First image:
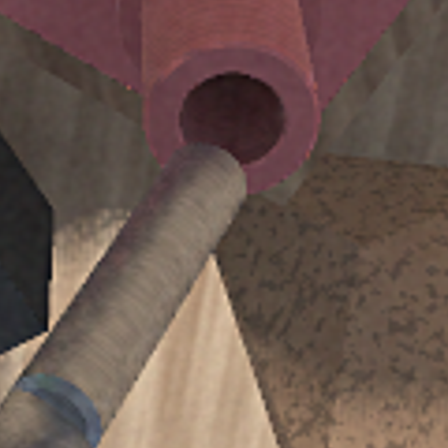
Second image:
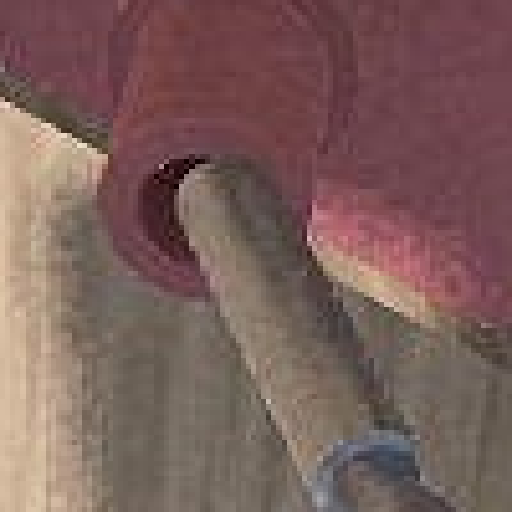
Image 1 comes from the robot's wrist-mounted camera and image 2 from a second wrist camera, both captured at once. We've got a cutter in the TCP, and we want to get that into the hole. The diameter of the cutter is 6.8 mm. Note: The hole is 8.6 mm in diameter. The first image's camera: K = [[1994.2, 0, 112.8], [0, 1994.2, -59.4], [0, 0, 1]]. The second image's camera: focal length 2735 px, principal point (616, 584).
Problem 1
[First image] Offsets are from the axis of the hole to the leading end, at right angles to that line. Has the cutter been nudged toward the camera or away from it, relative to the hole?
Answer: Away from it
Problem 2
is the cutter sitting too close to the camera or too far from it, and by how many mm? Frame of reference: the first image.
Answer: too far from the camera, 3.0 mm
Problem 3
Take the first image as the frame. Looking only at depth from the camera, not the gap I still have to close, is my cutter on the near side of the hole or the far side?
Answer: It's on the far side.
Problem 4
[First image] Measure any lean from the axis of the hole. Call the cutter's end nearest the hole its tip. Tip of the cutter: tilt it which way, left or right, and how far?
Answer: 20° to the left
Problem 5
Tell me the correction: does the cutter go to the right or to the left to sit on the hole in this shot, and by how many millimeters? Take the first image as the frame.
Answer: To the right, 2.4 millimeters
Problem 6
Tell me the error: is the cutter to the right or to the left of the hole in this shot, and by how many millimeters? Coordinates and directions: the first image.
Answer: To the left, 2.4 millimeters
